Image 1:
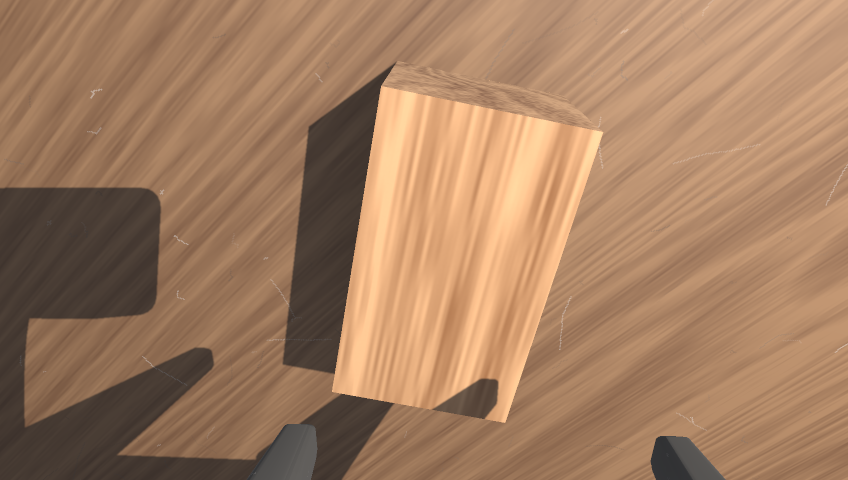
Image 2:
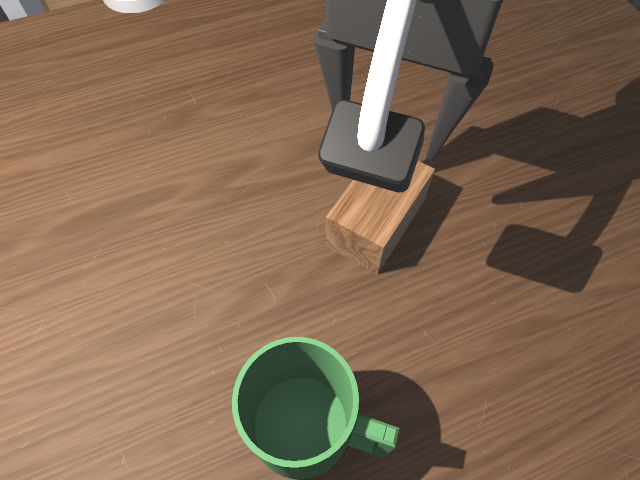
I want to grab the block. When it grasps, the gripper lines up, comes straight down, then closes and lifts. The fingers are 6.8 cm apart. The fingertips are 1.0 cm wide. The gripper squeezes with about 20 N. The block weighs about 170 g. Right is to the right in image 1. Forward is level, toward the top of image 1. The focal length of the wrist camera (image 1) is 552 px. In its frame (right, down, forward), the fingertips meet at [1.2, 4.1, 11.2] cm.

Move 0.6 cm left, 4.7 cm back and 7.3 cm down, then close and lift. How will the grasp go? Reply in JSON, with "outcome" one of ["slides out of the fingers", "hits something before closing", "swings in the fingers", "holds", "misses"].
{"outcome": "slides out of the fingers"}

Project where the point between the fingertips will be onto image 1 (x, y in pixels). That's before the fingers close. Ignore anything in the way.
[448, 390]

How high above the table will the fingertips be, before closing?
3.3 cm

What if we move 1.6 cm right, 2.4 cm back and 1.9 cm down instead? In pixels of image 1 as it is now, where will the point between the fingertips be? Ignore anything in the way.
[538, 460]

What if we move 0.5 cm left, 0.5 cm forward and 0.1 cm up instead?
[457, 428]

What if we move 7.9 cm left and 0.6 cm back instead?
[108, 455]

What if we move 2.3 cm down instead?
[477, 371]

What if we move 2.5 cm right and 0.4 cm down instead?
[601, 431]
